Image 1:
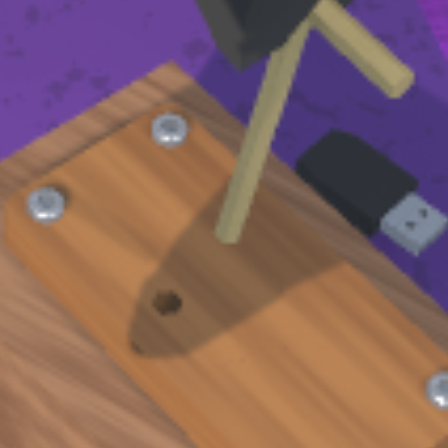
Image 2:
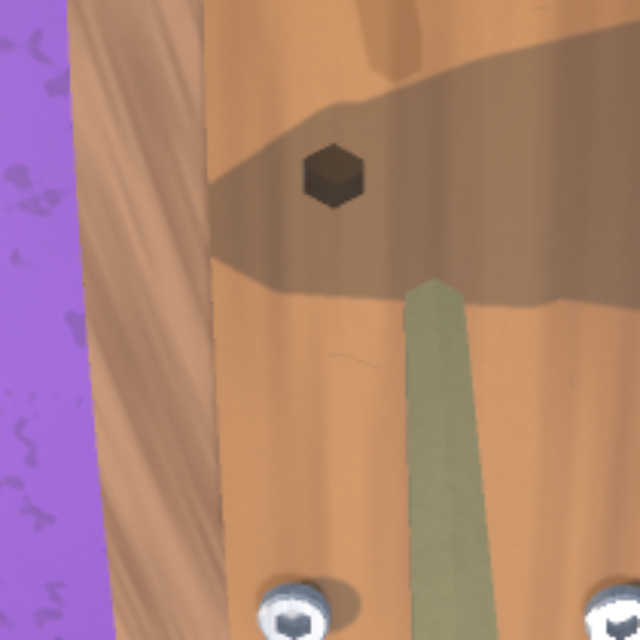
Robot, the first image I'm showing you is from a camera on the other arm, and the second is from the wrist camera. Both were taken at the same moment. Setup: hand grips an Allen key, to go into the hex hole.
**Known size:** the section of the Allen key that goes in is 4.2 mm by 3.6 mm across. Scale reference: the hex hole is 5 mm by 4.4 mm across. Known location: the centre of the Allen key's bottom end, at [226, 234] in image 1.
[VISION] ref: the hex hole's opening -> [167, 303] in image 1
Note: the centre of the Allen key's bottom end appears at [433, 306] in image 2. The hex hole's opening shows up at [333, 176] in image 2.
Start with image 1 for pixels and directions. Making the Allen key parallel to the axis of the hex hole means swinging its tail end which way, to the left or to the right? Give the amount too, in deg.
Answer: 3° left
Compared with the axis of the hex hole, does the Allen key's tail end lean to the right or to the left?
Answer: right
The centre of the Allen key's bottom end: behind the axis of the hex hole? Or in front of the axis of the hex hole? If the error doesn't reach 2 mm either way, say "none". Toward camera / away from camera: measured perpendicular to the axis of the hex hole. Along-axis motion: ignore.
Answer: behind
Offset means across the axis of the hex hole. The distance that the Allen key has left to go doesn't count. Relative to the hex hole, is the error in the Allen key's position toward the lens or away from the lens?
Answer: Away from the lens
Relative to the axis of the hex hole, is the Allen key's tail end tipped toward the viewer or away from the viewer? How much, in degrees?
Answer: 1° toward
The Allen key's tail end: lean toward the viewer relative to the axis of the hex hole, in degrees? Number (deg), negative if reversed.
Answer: 1
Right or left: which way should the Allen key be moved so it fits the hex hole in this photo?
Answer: left
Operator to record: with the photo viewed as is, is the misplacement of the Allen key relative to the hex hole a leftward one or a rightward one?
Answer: Rightward
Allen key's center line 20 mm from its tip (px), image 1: [254, 150]
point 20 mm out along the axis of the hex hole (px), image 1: [183, 223]
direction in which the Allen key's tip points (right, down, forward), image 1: [-0.10, 0.51, 0.85]
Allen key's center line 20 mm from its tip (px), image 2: [445, 491]
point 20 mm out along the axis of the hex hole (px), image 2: [314, 293]
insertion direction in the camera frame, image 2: [0.00, -0.25, 0.97]
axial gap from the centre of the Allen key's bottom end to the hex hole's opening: 15.0 mm
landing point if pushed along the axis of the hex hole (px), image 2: [431, 217]
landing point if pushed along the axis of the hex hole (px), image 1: [213, 293]
